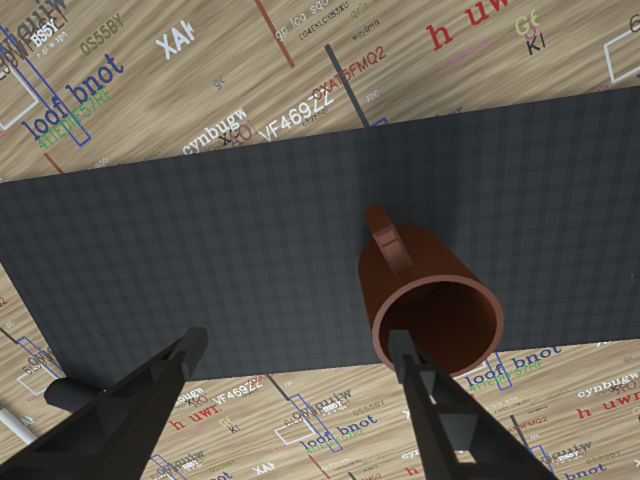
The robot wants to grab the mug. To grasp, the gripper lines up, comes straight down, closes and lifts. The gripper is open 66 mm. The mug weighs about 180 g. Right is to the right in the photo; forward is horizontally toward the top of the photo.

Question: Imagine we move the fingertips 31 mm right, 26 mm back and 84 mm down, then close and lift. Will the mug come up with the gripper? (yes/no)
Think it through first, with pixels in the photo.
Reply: Open fingertips: (307, 284) and (408, 285)
Their height above the table: 44 mm
Way in: clear.
The fingers overlap it by 37 mm from their tips.
Width at the pads: 4 mm
Once gripped, the pads press on it head-on.
Weight: about 180 g
Center of mass: (410, 282), 30 mm horizontally from the middle of where it's gripped
The pads can hold that.
Answer: yes
